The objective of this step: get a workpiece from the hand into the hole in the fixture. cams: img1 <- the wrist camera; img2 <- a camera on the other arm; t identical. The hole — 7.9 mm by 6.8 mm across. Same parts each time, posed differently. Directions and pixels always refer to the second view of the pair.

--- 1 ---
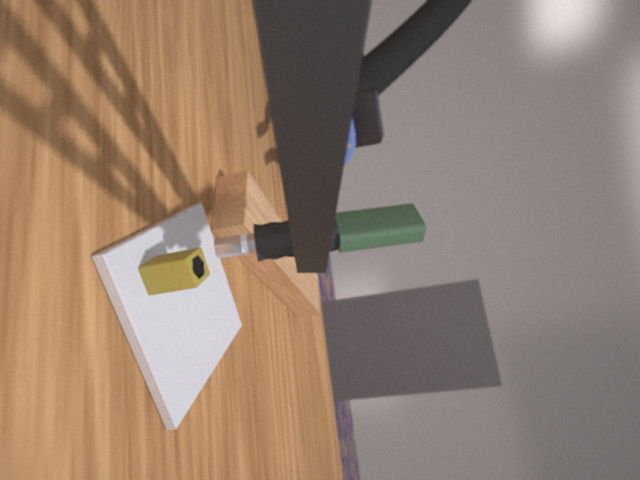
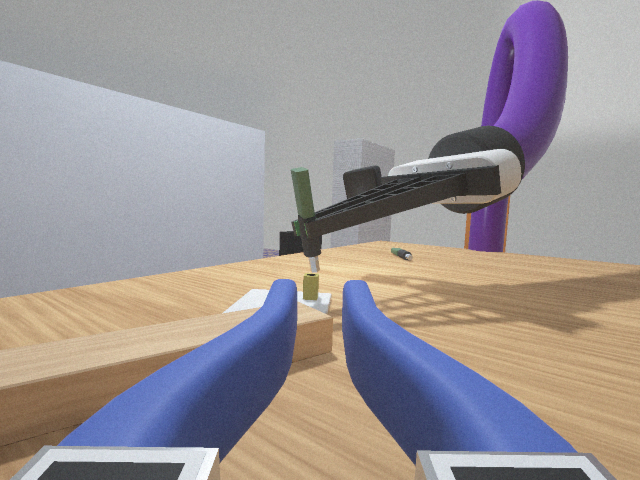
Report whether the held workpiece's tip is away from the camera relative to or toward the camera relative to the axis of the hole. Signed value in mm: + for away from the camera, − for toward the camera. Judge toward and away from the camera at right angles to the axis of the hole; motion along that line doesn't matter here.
-6.7
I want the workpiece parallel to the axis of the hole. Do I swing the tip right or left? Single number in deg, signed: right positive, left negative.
-10
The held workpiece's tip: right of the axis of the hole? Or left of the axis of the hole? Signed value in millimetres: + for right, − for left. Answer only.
2.5

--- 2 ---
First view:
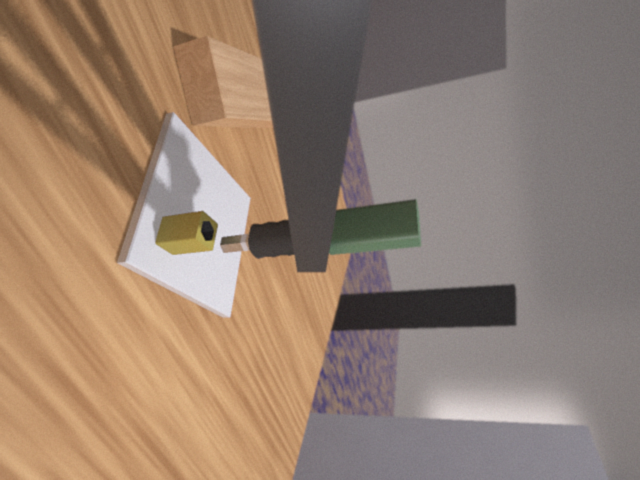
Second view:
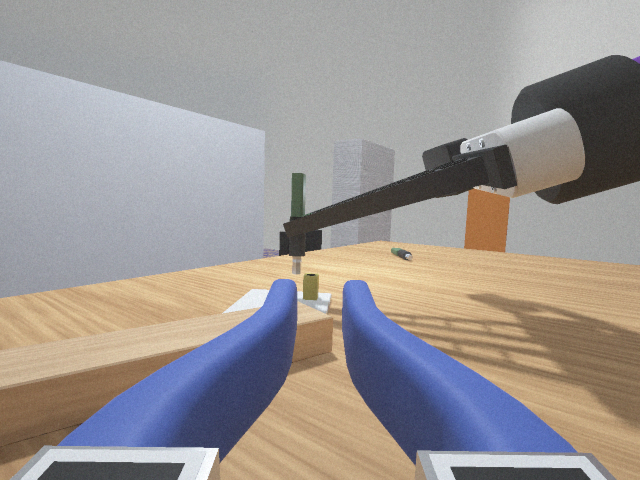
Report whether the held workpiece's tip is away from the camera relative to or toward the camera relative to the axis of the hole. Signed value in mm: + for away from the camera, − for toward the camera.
1.7
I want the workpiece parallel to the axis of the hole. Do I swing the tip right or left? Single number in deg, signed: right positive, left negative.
0
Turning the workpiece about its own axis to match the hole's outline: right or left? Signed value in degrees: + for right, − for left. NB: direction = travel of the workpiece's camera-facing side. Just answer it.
1
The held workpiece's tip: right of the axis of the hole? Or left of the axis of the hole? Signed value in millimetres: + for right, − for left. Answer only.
-10.3

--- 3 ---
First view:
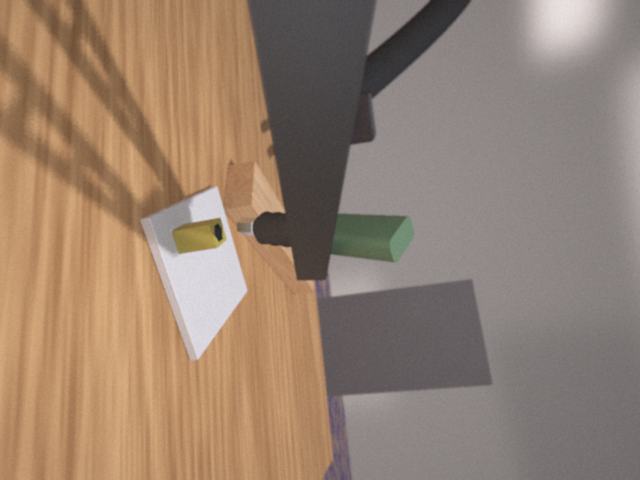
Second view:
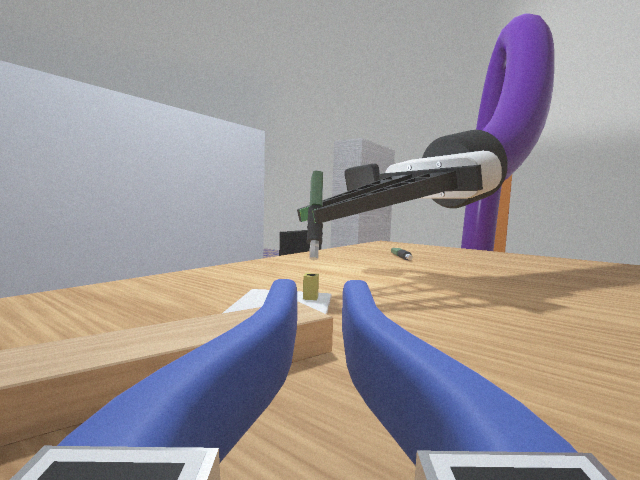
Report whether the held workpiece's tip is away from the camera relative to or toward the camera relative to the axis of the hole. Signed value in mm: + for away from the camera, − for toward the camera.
1.1
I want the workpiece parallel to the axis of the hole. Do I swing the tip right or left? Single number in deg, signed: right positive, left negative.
0
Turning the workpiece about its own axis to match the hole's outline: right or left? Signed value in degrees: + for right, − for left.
-16
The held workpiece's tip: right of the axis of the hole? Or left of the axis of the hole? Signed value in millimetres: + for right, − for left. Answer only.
1.4

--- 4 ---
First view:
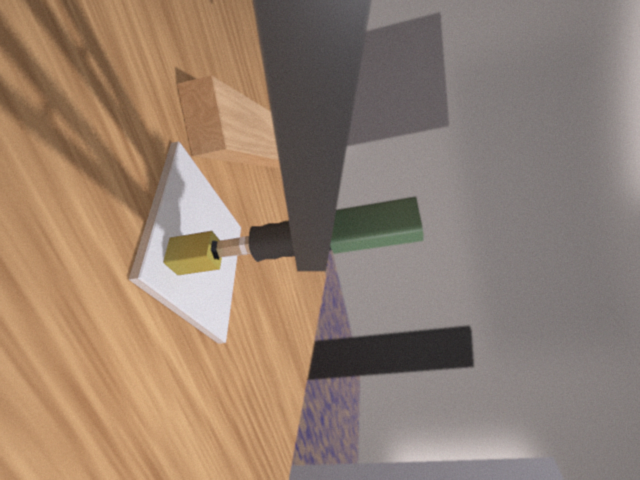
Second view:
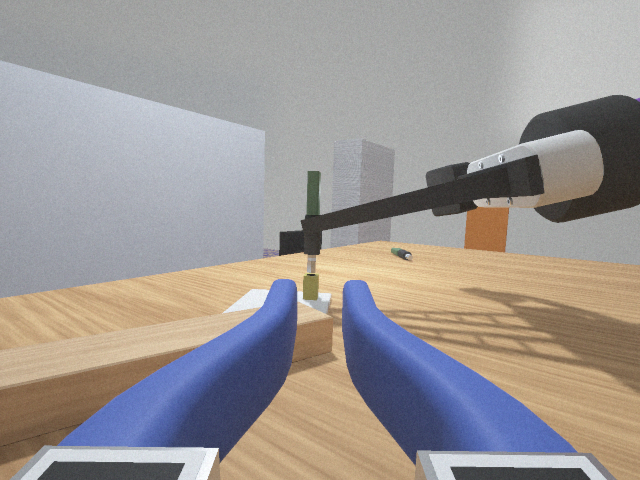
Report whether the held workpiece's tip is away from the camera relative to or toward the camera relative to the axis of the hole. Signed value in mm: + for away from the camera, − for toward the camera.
0.0
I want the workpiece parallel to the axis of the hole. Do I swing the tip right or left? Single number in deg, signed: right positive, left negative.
0
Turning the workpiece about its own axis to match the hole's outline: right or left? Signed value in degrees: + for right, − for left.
0
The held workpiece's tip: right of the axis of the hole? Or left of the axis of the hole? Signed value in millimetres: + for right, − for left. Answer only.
0.0

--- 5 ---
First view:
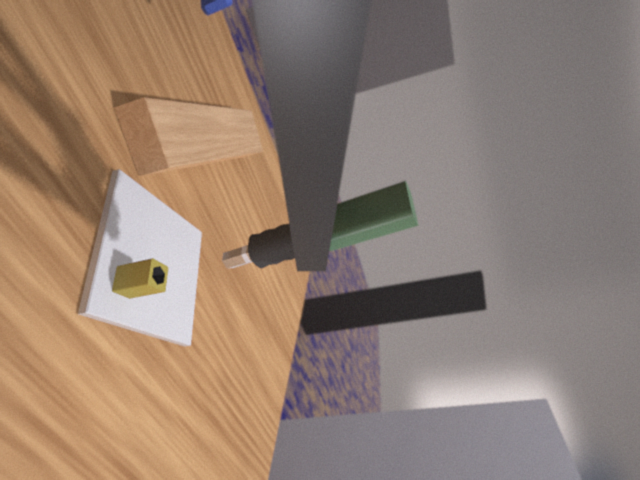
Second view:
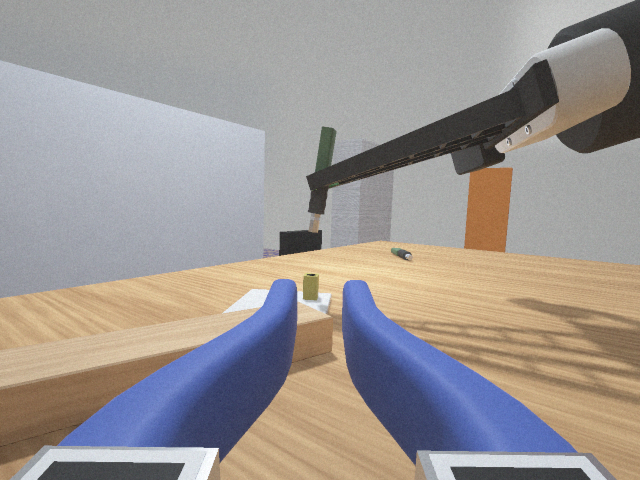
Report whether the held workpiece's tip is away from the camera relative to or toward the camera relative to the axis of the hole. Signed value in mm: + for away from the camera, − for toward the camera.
-0.1
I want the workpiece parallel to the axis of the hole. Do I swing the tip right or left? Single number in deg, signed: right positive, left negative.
7
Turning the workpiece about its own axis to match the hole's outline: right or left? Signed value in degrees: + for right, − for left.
7
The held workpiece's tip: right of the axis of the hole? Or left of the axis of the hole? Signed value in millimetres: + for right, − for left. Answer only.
0.4

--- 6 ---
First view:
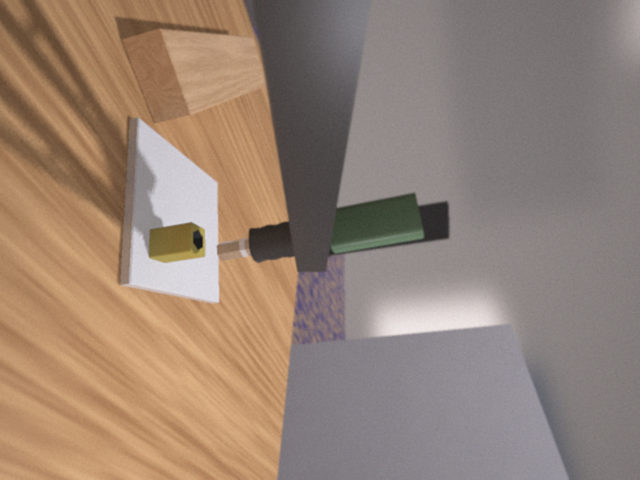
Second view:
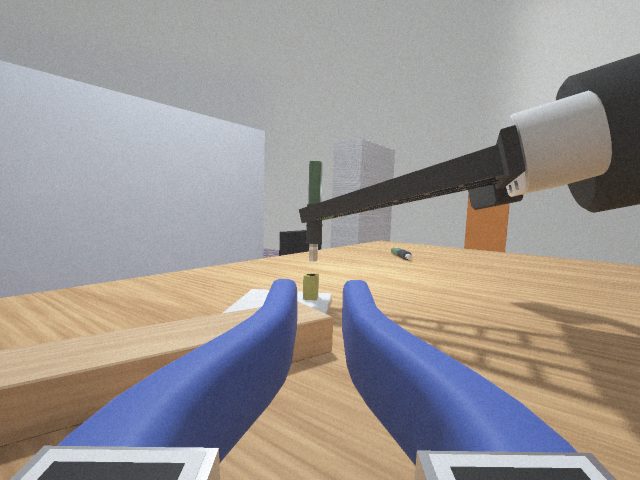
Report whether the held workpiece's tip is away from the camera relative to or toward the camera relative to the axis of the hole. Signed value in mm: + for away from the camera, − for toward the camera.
5.8
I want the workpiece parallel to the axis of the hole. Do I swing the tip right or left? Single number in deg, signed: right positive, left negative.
0
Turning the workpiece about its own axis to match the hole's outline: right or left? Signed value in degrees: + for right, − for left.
1
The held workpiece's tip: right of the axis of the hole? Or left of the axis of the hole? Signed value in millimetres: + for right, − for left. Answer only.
1.1
